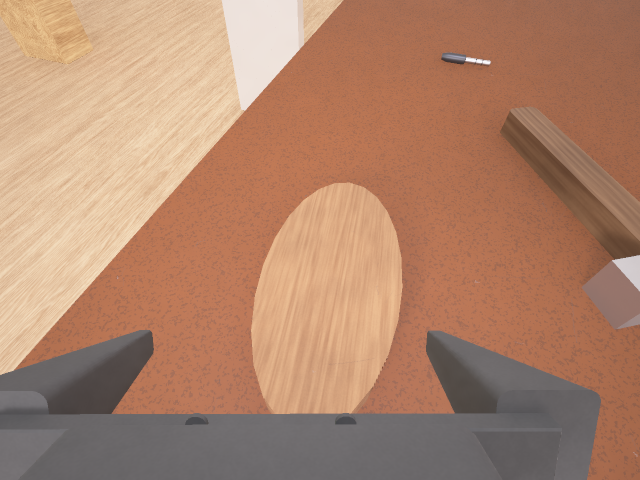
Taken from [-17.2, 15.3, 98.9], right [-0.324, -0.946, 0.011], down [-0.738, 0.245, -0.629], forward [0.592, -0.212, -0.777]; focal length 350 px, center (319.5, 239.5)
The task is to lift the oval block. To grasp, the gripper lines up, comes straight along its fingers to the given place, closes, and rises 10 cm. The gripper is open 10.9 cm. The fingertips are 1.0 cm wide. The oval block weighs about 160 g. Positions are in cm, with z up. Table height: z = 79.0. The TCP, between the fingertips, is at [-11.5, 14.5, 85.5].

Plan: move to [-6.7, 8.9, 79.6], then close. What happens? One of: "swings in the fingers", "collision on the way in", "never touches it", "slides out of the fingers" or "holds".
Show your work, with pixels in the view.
Open fingertips: [273, 283] and [442, 283]
Their height above the table: 0.6 cm
Way in: a finger hits the oval block at [258, 311].
Answer: collision on the way in
